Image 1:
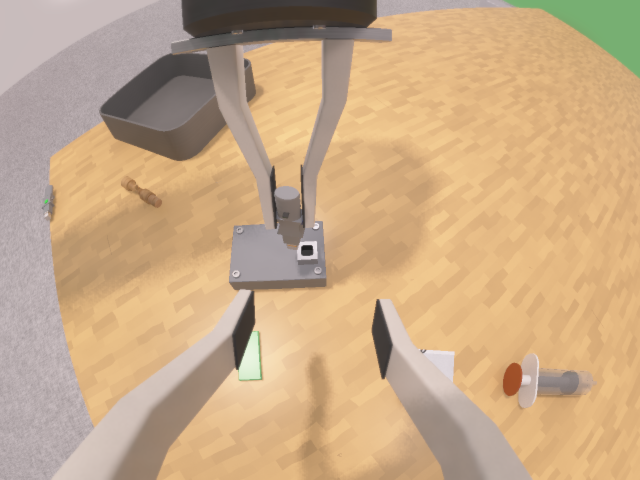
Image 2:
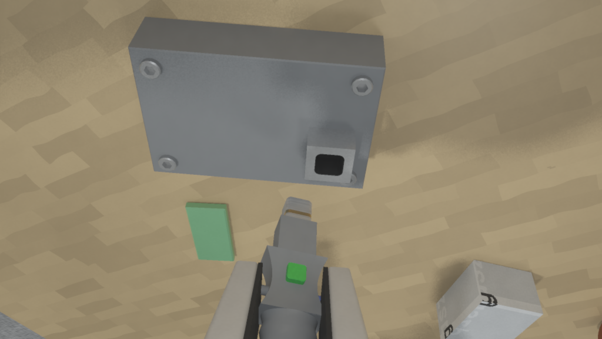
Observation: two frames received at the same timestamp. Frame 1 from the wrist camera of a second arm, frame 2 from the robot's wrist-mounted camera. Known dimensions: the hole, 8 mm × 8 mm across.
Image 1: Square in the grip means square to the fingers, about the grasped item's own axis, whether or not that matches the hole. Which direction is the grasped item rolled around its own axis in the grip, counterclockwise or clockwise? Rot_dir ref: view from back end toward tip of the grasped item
clockwise

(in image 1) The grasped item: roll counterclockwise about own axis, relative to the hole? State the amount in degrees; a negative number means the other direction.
-13.0

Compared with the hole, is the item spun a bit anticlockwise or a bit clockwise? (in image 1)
clockwise

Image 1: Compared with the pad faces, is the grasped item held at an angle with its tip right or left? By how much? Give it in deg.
0.0 degrees

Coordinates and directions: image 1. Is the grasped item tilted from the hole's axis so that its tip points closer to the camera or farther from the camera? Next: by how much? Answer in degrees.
closer, 0.6 degrees

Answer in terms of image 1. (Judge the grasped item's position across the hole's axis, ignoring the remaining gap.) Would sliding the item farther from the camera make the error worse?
No

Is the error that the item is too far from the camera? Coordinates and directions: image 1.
No

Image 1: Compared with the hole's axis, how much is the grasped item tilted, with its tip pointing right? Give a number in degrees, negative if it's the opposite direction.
-1.5
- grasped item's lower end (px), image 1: (293, 245)
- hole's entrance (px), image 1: (307, 250)
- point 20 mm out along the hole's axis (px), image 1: (305, 235)
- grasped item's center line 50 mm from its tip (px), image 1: (287, 196)
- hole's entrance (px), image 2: (329, 165)
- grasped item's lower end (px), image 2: (296, 206)
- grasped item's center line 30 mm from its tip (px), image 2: (290, 303)
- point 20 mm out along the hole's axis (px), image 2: (326, 218)
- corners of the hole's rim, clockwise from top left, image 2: (316, 153), (344, 156), (341, 176), (314, 173)
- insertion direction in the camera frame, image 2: [0.07, -0.70, 0.71]
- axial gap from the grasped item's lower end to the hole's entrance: 14 mm
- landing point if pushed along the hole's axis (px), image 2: (300, 170)
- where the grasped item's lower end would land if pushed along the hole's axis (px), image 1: (295, 254)
